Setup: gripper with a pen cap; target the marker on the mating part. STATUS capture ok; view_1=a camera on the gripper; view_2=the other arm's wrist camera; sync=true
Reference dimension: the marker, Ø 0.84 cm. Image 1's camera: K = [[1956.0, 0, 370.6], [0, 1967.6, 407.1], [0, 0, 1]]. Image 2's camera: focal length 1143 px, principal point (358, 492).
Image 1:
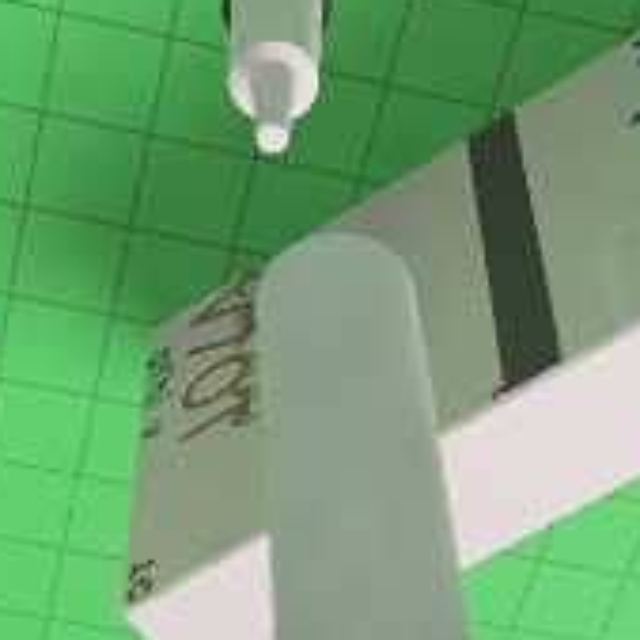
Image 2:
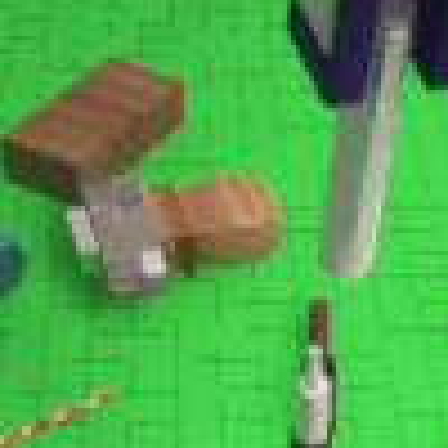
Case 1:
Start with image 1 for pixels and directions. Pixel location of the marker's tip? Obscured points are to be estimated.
(272, 138)

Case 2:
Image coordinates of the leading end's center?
(335, 298)

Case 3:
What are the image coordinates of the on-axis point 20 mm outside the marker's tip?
(269, 266)

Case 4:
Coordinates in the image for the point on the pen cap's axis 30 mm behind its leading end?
(366, 585)

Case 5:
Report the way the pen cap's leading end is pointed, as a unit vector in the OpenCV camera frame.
[-0.08, -0.61, 0.79]

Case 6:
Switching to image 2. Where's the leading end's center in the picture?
(342, 263)

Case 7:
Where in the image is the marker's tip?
(314, 350)

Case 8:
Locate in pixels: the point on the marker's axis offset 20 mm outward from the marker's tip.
(319, 278)

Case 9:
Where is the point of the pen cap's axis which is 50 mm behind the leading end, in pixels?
(377, 35)

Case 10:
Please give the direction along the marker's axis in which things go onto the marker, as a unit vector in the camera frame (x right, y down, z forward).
[-0.07, 0.65, 0.75]

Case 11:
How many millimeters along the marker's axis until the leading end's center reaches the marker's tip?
23.5 mm

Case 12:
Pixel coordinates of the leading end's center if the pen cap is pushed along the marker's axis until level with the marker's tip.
(336, 348)

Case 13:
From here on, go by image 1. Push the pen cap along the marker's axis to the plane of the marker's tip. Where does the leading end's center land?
(331, 145)

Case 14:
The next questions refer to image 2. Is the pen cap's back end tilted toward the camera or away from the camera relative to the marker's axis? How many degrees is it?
Toward, 1 degree

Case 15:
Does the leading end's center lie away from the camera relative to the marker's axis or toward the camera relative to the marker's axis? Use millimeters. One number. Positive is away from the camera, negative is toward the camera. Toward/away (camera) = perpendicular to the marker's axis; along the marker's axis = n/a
1.2

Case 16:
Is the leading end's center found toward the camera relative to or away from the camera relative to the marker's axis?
Away

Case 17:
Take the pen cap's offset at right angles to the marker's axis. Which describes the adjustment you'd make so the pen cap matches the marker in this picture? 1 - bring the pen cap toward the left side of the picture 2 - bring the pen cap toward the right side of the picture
1

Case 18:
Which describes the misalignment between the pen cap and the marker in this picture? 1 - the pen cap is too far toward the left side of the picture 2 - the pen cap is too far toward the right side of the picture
2

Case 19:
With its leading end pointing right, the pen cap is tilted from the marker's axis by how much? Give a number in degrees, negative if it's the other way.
-3

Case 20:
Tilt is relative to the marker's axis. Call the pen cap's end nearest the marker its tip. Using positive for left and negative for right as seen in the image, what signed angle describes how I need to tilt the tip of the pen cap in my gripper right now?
-3°
